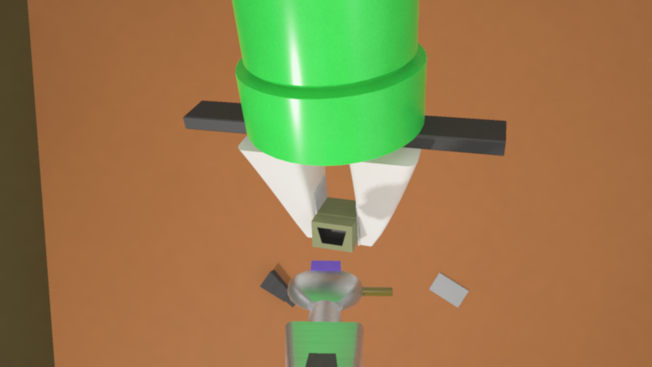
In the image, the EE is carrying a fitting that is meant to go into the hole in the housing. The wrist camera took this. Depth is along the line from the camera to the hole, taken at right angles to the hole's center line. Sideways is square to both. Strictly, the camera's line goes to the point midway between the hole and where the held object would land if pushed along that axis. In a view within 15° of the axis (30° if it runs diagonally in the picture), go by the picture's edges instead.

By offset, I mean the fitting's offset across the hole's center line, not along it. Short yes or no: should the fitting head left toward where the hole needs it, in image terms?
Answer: Yes
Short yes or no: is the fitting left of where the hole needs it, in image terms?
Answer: No
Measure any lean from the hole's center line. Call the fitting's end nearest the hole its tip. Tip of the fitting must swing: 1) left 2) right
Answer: 2
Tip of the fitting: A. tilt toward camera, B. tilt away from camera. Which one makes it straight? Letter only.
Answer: A
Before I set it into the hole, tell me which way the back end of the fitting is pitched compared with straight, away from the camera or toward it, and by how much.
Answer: Toward the camera by 17°
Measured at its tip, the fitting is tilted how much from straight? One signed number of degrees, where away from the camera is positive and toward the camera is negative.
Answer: +17°
